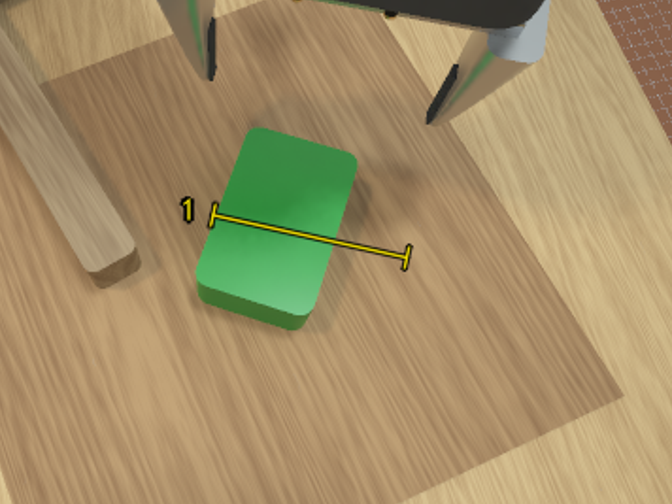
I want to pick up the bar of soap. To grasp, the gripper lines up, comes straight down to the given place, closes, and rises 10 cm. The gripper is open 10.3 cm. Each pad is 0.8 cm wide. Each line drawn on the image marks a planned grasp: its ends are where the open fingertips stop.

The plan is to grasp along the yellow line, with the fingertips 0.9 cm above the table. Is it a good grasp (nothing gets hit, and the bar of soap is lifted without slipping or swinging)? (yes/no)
yes
